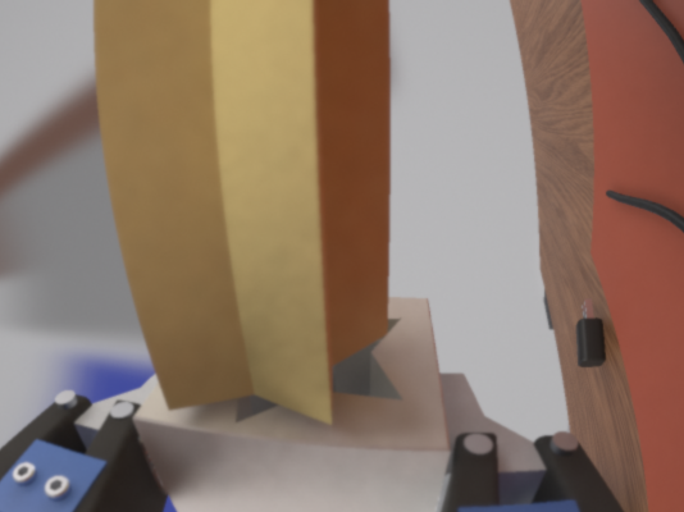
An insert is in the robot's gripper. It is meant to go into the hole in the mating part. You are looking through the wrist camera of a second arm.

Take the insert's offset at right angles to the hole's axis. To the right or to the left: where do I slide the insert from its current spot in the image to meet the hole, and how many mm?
To the right, 6.4 mm
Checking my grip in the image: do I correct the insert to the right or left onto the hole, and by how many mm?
Right, 6.4 mm
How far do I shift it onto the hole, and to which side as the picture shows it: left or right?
6.4 mm to the right
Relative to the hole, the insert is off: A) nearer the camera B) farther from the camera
A
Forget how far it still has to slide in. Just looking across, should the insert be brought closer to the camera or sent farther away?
farther away
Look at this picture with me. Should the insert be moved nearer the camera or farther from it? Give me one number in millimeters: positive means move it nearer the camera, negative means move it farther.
-3.8 mm
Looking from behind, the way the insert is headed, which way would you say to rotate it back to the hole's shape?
Counterclockwise.
